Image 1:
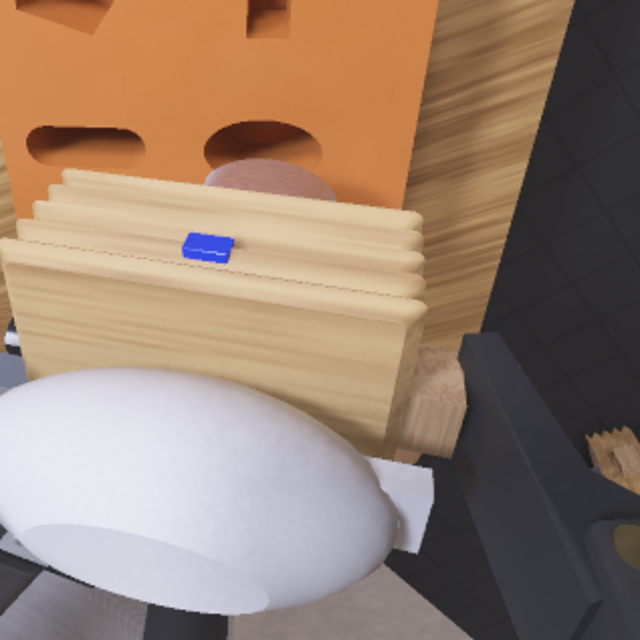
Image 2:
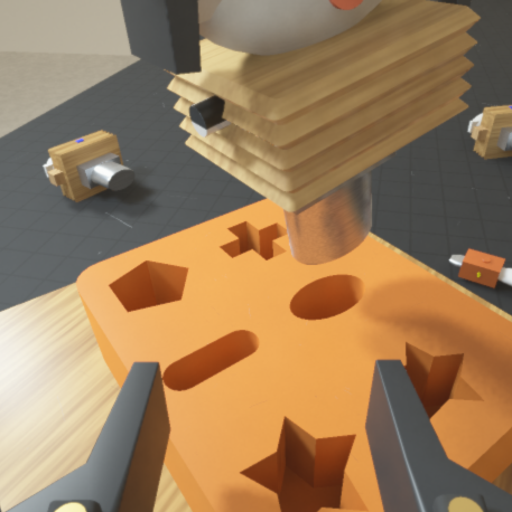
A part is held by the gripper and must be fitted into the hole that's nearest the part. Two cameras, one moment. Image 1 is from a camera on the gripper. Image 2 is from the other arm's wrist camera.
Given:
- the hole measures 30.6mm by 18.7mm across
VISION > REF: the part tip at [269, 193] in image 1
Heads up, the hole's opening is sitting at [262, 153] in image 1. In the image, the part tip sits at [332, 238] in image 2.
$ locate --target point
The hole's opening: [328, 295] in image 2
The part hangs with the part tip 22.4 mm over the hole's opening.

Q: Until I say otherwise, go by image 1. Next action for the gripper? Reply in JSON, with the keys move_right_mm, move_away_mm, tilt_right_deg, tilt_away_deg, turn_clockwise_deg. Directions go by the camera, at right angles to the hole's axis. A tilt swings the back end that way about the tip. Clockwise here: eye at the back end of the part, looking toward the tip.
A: {"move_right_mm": -1.7, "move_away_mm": 1.4, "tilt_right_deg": 10, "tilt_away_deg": 0, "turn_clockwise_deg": 0}
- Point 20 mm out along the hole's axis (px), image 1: [261, 193]
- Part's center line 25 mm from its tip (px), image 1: [247, 258]
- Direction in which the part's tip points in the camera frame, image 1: [0.23, -0.52, 0.83]
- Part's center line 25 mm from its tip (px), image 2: [325, 172]
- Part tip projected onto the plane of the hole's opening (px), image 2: [329, 291]
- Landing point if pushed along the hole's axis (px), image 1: [269, 148]

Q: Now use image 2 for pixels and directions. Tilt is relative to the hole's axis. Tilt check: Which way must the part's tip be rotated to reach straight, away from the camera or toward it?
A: The tip must be rotated 7° toward the camera.

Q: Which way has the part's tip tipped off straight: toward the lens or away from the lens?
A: Away from the lens, by 7°.
